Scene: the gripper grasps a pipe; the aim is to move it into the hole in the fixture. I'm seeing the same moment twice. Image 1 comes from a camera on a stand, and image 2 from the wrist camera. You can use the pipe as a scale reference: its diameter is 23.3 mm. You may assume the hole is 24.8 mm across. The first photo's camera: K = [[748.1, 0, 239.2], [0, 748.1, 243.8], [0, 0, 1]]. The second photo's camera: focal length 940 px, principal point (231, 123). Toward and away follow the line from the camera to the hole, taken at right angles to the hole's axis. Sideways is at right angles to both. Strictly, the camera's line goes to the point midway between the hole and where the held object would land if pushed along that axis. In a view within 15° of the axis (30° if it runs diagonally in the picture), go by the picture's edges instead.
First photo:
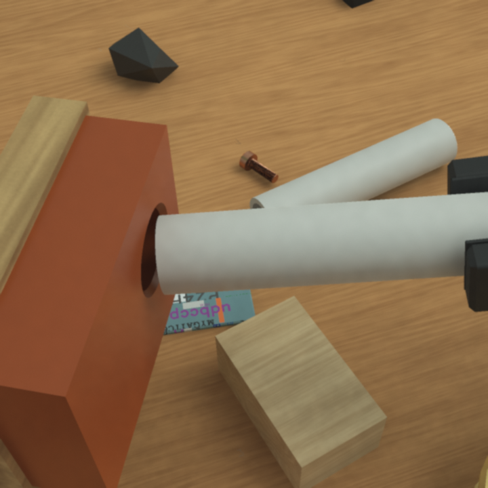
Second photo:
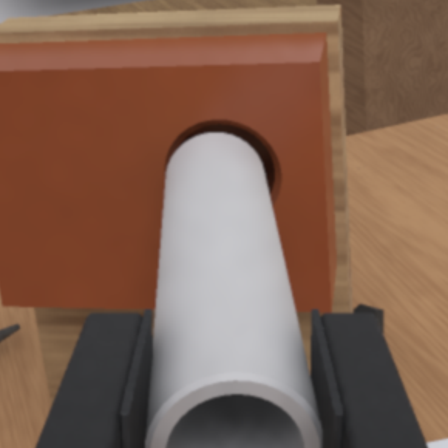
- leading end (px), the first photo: (162, 255)
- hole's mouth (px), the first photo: (155, 250)
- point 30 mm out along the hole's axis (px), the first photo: (255, 264)
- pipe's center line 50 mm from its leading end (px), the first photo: (334, 243)
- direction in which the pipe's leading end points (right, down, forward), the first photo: [-1.00, 0.07, 0.07]
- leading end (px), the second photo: (215, 179)
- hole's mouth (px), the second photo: (222, 175)
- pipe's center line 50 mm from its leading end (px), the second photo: (221, 271)
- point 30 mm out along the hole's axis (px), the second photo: (198, 234)
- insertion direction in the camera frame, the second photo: [0.16, -0.36, 0.92]
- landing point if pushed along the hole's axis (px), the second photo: (217, 175)
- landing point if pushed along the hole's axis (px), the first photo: (154, 253)
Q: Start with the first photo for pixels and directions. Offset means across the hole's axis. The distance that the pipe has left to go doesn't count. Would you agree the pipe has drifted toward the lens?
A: Yes
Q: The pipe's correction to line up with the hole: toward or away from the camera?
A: Away
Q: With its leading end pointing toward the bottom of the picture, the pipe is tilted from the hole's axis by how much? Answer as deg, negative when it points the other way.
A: 12
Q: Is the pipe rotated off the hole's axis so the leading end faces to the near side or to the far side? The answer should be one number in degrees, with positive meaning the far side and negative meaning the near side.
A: -4
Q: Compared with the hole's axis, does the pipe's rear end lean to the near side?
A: no
